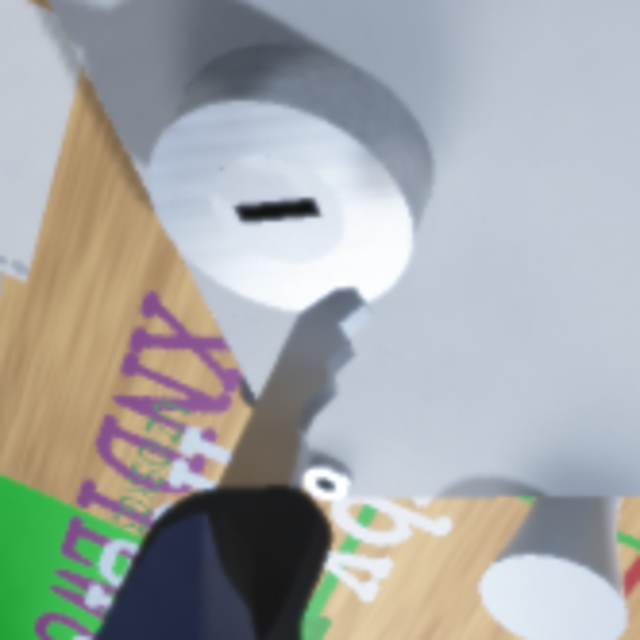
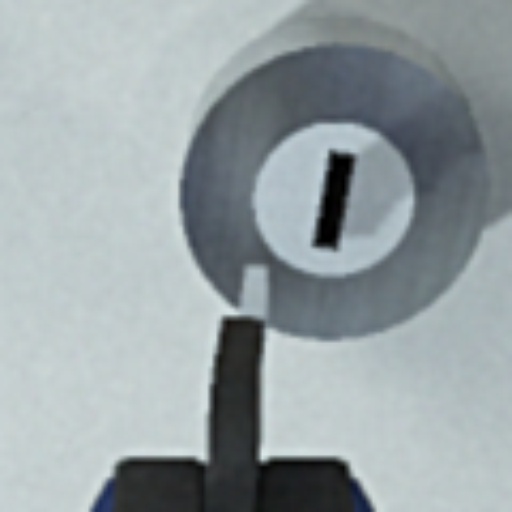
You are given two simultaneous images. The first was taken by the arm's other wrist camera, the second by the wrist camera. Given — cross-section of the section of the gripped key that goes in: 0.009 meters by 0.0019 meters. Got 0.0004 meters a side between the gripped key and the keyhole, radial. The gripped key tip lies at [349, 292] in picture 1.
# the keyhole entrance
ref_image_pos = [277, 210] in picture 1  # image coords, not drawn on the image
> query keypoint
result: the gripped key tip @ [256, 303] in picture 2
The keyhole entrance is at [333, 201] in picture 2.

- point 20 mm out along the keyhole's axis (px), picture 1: [216, 345]
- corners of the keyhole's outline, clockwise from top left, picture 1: [232, 204], [314, 197], [322, 216], [241, 223]
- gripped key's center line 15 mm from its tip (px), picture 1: [298, 404]
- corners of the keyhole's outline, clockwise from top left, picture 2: [329, 149], [357, 153], [338, 251], [311, 247]
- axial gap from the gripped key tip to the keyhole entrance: 0.0069 m
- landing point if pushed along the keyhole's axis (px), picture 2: [257, 273]
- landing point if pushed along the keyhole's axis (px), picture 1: [367, 247]
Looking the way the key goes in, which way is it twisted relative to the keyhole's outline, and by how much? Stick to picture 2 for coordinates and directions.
Counterclockwise, 7°
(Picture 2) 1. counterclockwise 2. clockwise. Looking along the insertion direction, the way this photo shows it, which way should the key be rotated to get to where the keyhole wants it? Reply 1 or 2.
2
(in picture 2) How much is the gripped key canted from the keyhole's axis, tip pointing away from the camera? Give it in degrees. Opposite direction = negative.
6
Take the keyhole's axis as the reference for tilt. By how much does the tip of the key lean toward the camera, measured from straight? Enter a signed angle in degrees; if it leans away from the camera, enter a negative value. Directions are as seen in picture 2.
-6°
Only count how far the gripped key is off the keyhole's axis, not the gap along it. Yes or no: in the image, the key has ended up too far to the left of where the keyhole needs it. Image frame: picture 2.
Yes
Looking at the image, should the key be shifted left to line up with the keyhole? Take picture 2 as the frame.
No
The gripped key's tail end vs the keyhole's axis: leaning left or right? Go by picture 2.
left
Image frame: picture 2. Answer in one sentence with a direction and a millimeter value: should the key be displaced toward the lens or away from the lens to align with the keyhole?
It should be displaced 6.9 mm toward the lens.
